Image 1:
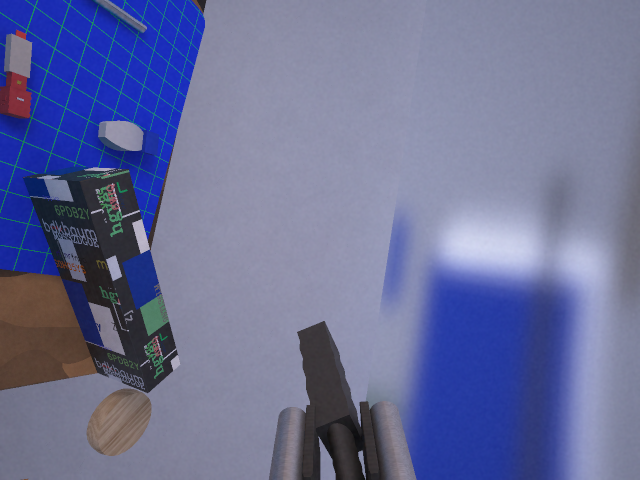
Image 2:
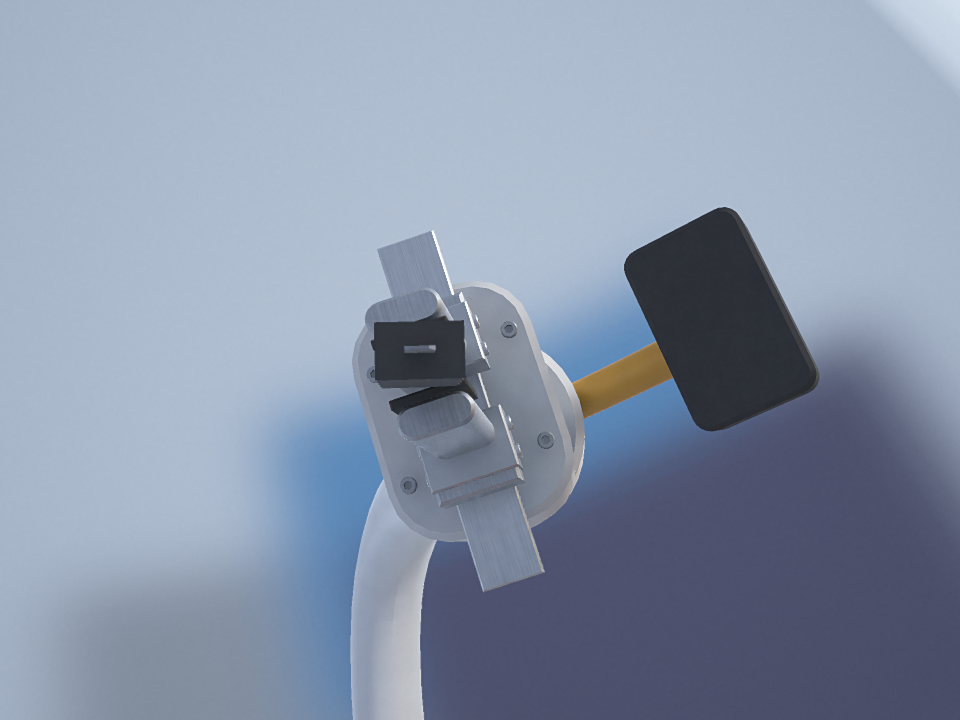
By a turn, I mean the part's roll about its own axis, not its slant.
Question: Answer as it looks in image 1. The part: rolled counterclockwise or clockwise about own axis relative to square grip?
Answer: counterclockwise
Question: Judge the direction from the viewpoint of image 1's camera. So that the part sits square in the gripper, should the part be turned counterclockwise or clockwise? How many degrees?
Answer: clockwise, 15°
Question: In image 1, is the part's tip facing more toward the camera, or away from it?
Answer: away
